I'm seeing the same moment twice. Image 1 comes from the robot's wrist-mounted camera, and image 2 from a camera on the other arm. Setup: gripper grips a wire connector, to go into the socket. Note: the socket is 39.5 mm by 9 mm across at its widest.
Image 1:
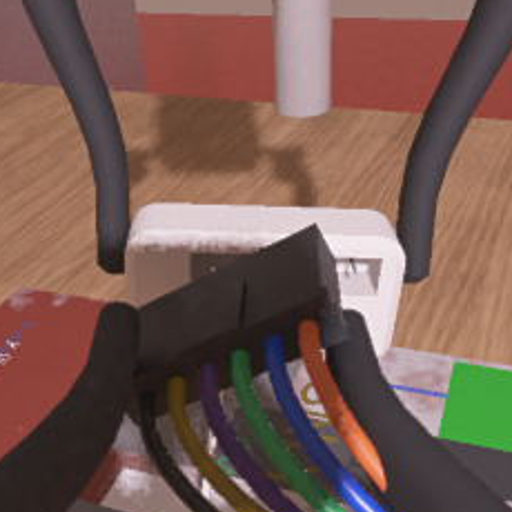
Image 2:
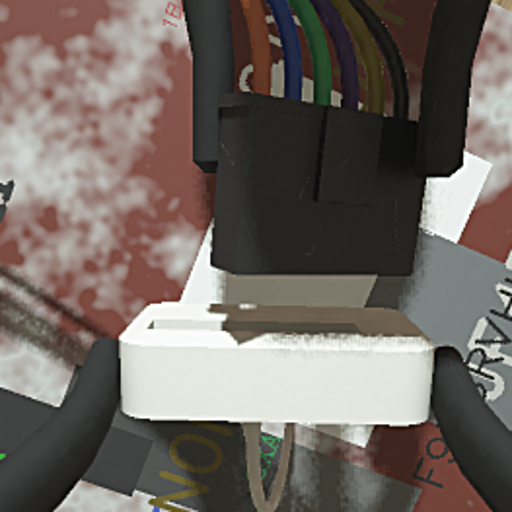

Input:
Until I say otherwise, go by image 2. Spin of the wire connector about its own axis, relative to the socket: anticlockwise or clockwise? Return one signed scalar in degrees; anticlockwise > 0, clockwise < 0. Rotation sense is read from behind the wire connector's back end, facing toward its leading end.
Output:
32
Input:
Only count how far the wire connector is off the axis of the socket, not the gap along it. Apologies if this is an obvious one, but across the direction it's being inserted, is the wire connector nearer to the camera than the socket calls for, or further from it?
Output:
nearer
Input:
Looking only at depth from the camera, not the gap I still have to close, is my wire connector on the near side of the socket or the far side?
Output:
It's on the near side.
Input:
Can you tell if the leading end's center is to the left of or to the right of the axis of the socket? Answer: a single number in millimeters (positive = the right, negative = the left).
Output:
11
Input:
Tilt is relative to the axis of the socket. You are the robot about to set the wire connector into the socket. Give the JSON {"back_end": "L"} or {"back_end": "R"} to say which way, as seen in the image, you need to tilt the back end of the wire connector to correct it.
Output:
{"back_end": "L"}
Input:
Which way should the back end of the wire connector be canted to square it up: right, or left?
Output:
It should be canted left.
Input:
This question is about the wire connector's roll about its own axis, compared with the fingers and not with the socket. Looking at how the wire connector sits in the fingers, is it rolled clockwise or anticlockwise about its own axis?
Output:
anticlockwise
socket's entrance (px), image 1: [284, 274]
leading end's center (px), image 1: [234, 283]
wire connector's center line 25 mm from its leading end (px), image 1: [225, 355]
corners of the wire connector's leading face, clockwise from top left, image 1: [138, 306], [315, 221], [336, 258], [161, 338]
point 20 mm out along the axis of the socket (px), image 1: [292, 325]
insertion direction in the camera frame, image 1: [0.02, -0.51, 0.86]
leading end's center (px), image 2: [316, 271]
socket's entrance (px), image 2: [254, 326]
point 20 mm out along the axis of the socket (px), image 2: [256, 218]
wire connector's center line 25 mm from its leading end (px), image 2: [333, 126]
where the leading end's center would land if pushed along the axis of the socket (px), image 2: [313, 331]
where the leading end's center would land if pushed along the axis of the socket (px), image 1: [233, 257]
